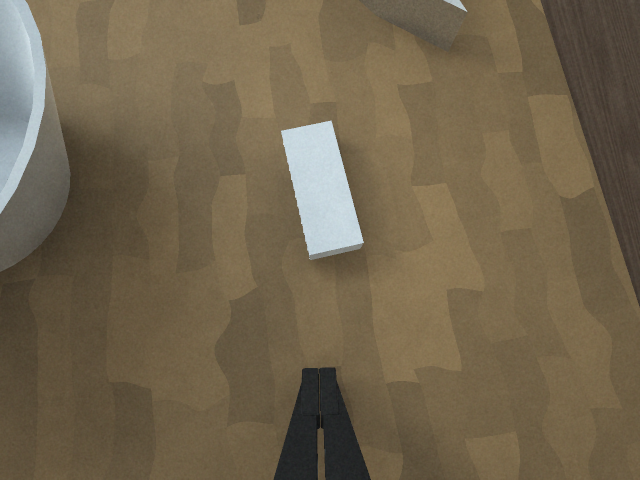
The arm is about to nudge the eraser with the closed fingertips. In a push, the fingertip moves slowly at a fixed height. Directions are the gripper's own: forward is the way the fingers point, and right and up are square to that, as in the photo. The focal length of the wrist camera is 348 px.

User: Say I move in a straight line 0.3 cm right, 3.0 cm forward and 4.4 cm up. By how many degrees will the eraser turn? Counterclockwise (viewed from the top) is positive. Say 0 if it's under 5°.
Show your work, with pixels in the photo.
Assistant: The push goes from [319, 374] to [322, 244].
In the photo, it goes mostly up.
The center of mass is at [320, 190].
The push's line passes through the center of mass.
Pushing up, through the center of mass, slides it with almost no turn.
Answer: 0
